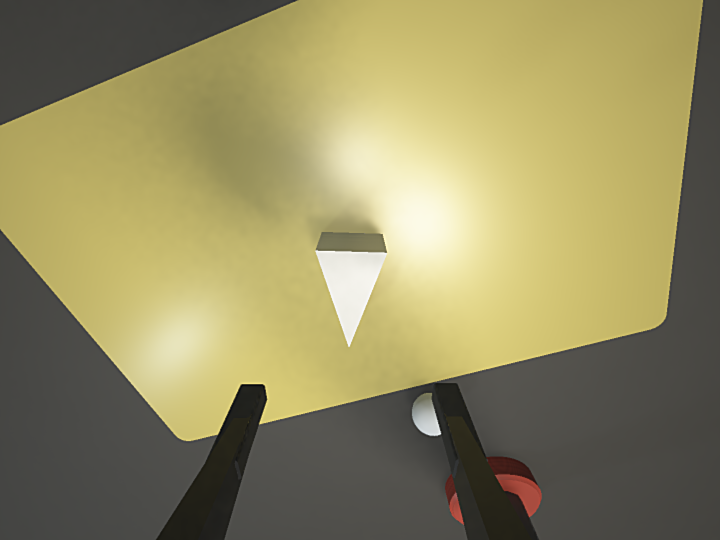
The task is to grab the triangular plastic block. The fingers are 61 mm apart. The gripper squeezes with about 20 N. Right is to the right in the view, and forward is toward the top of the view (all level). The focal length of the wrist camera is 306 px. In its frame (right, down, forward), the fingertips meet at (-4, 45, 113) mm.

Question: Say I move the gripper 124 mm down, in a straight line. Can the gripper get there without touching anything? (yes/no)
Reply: no

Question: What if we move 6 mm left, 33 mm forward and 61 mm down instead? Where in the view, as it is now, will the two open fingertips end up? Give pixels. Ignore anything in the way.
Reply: (278, 248) and (399, 248)

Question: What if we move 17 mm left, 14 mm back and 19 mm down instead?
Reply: (244, 381) and (381, 381)
